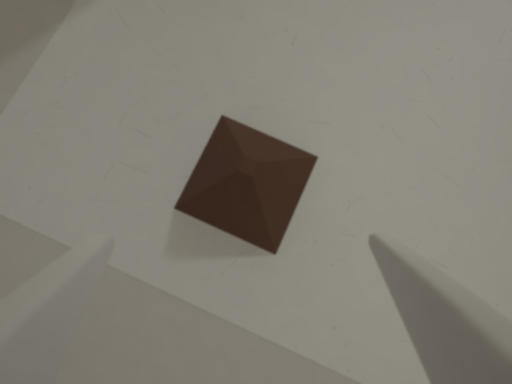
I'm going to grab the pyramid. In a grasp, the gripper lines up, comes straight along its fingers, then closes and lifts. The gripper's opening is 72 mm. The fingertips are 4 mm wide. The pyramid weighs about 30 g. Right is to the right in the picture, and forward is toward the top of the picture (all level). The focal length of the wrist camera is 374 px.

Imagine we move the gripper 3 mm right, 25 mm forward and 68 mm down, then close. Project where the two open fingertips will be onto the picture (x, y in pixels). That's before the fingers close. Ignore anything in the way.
(173, 202) and (324, 202)

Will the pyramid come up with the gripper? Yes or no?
No

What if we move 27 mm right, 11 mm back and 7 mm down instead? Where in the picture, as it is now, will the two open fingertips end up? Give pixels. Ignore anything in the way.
(213, 281) and (453, 278)

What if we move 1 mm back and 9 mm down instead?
(124, 247) and (359, 245)
